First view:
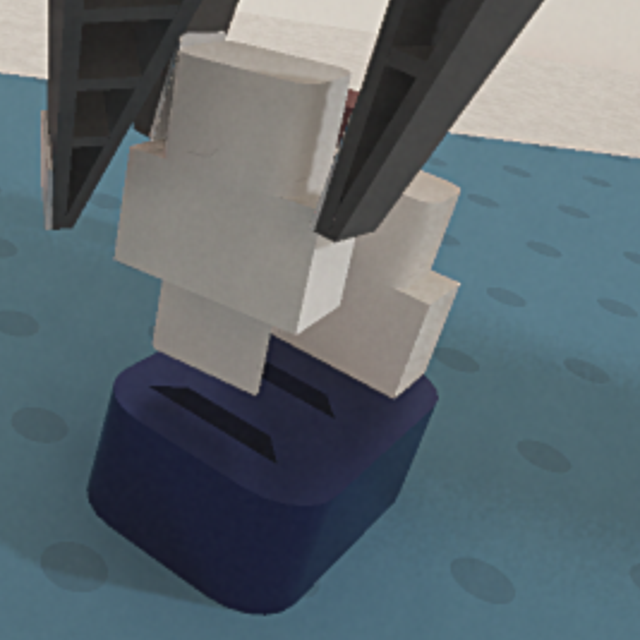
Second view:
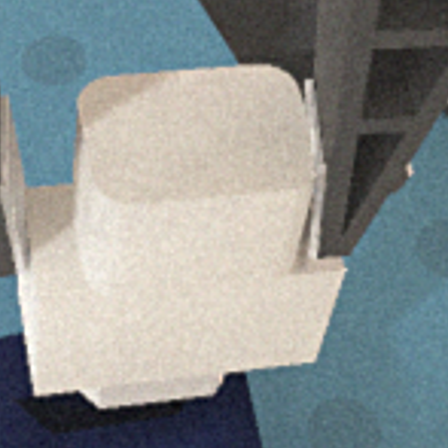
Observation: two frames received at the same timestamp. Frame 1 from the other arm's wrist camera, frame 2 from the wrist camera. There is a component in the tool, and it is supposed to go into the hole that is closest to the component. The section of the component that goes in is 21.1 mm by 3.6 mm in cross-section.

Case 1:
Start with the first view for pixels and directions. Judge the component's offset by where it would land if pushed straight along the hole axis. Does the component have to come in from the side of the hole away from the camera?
Yes
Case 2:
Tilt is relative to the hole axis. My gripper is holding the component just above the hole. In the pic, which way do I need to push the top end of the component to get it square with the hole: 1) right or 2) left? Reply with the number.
1
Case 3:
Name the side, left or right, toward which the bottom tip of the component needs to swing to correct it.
left
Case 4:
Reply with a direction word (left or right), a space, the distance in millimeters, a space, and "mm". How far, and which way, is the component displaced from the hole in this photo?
left 4.1 mm
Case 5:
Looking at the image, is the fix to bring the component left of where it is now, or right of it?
The fix is to bring it right.
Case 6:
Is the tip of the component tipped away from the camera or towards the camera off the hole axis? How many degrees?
towards, 1°
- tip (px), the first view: (208, 367)
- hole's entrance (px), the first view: (218, 417)
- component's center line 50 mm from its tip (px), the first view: (260, 85)
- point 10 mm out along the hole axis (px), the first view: (234, 368)
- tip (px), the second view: (154, 390)
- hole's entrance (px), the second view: (112, 404)
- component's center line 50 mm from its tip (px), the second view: (194, 155)
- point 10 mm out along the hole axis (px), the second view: (110, 369)
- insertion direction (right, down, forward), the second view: [-0.04, 0.54, 0.84]
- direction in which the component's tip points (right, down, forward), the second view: [-0.12, 0.57, 0.81]
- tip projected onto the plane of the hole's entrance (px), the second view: (154, 411)
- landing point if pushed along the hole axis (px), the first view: (199, 397)
